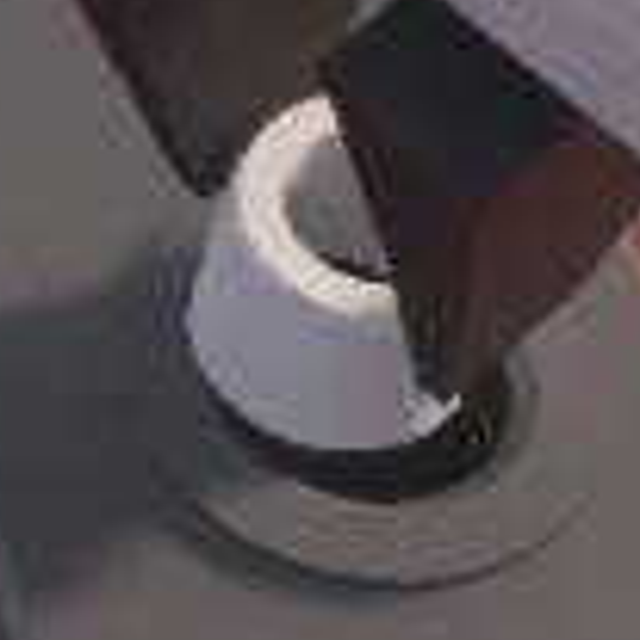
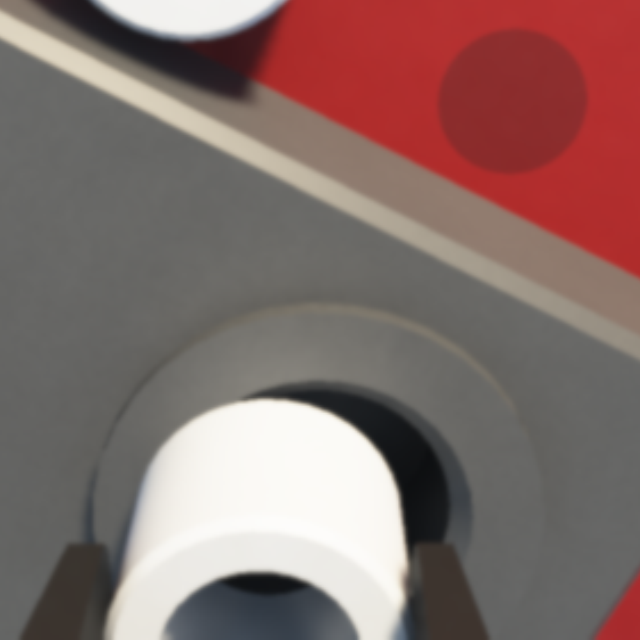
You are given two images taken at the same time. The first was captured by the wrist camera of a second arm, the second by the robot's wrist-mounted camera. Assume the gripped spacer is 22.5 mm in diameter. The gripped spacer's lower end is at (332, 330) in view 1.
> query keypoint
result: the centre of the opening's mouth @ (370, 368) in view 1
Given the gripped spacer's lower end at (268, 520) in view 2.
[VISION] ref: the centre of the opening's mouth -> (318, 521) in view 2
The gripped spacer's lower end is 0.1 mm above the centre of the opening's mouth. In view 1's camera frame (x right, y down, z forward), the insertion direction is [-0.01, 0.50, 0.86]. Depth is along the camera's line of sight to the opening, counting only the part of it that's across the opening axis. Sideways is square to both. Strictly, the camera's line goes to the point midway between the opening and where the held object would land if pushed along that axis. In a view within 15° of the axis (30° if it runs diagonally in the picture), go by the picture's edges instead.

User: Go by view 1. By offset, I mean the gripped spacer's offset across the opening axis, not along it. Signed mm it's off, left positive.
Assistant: 4 mm

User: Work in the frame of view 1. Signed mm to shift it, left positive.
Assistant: -4 mm

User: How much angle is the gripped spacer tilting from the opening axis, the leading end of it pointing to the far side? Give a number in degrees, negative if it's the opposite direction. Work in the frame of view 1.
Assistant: 0.0

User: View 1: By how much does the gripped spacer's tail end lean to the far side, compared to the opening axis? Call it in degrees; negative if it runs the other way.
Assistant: 0.0

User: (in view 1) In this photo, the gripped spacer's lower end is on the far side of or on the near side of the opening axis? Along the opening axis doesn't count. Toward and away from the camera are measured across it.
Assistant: far side

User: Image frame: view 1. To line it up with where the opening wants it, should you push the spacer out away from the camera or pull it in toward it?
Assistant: Pull in

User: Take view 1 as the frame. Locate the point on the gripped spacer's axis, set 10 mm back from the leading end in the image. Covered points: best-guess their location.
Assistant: (360, 257)

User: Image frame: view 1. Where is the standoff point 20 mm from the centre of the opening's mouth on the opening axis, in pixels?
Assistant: (432, 217)

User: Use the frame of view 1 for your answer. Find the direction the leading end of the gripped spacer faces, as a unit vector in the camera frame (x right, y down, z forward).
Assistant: [-0.01, 0.50, 0.86]

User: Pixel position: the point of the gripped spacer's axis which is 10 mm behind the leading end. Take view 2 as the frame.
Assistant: (263, 598)

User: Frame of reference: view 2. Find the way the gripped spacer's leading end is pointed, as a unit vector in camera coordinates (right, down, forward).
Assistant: [0.00, -0.23, 0.97]

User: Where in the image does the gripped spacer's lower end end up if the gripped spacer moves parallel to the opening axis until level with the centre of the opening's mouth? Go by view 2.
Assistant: (268, 519)

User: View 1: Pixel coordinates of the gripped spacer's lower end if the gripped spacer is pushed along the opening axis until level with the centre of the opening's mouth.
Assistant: (332, 331)
